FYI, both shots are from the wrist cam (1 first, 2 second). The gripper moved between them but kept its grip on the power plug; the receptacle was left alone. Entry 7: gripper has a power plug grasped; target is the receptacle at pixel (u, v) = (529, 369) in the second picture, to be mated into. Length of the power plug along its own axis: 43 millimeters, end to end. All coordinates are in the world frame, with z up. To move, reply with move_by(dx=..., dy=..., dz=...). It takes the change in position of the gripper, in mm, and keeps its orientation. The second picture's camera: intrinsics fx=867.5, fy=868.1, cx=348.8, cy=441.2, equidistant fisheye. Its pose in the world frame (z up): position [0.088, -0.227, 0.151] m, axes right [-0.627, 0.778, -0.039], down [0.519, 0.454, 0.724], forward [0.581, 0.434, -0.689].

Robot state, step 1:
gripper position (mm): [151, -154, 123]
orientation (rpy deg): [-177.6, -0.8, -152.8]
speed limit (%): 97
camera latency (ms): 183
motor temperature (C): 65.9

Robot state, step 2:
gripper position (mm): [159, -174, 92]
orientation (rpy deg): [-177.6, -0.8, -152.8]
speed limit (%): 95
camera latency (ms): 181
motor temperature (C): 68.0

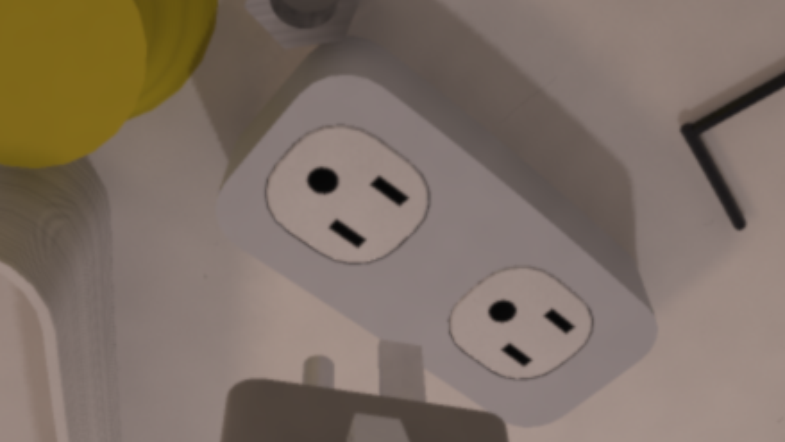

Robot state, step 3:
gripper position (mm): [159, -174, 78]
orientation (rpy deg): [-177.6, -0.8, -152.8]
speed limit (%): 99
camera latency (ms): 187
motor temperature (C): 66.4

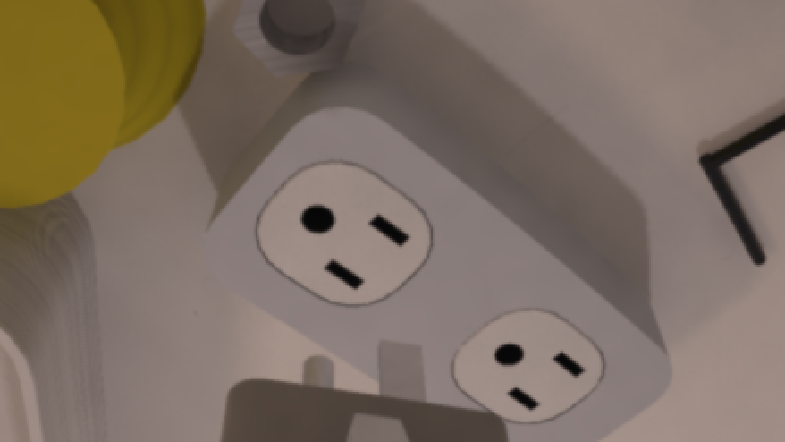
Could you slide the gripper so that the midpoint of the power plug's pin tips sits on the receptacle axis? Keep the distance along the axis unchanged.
move_by(dx=-1, dy=43, dz=0)
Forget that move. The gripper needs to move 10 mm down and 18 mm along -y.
move_by(dx=0, dy=-18, dz=-10)
